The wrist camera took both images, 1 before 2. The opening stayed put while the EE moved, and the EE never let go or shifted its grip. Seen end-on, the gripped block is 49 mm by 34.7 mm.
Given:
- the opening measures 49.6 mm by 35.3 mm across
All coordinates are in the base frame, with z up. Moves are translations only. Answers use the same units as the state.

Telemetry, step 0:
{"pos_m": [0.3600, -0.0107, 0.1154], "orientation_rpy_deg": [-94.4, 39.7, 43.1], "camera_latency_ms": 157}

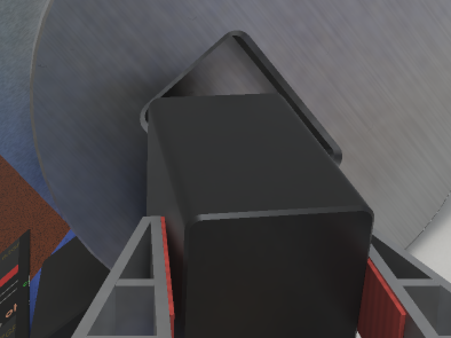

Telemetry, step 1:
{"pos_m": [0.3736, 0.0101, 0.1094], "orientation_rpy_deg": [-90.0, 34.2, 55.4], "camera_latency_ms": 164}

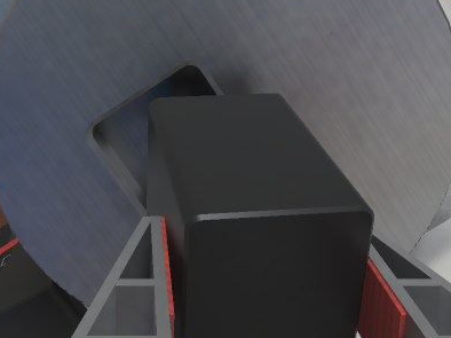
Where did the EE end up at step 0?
[0.3600, -0.0107, 0.1154]

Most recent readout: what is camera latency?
164 ms
